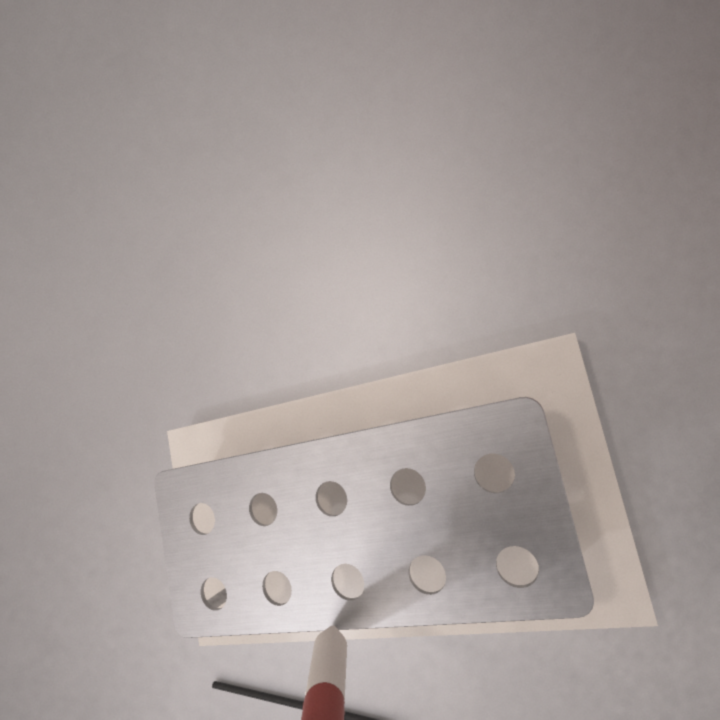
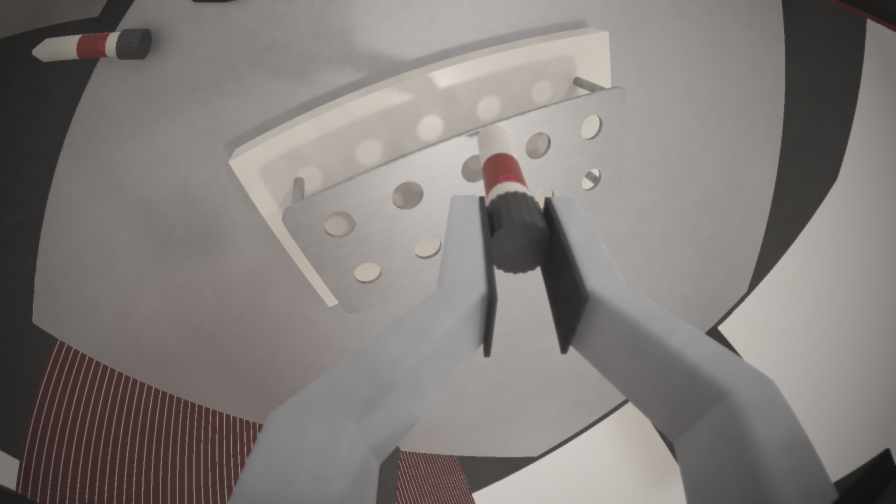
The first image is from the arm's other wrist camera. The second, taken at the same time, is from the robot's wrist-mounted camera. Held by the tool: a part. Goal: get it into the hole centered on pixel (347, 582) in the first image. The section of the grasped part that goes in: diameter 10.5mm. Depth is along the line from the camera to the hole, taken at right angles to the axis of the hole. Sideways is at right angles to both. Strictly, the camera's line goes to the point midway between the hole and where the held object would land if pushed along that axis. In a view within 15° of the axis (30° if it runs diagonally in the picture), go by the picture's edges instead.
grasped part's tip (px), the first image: [332, 629]
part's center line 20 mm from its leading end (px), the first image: [328, 668]
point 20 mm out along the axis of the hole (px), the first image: [322, 610]
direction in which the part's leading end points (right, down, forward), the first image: [0.00, 0.04, 1.00]
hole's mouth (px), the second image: [475, 168]
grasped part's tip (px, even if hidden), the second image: [490, 129]
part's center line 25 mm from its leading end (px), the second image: [497, 157]
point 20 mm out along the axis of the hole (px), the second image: [498, 194]
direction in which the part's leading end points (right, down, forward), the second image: [0.02, -0.63, 0.77]
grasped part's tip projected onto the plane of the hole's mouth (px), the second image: [489, 128]
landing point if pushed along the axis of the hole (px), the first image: [333, 627]
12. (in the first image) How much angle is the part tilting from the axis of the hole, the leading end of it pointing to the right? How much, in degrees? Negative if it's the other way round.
-16
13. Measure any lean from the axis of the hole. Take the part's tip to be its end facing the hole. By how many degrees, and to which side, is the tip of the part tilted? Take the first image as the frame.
16° to the left
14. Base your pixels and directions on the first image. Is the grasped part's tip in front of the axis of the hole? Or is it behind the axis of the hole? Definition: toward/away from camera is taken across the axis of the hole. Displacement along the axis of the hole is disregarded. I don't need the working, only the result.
behind
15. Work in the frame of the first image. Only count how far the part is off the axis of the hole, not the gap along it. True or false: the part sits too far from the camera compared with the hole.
True
